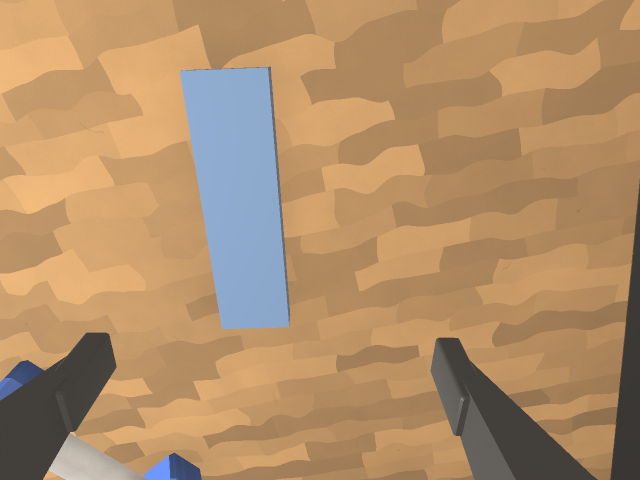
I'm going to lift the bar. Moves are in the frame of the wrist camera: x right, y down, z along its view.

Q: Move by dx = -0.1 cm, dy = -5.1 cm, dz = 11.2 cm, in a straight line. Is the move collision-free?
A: Yes.
